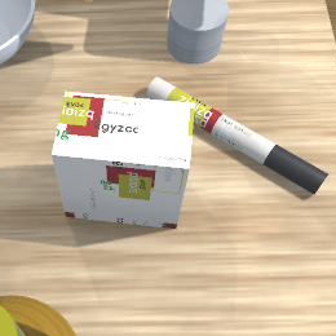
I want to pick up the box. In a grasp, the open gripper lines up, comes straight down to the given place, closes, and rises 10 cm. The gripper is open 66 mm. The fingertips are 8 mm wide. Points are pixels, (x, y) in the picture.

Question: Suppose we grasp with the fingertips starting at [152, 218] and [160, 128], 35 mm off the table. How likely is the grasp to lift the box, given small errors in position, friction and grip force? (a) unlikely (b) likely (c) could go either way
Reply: b
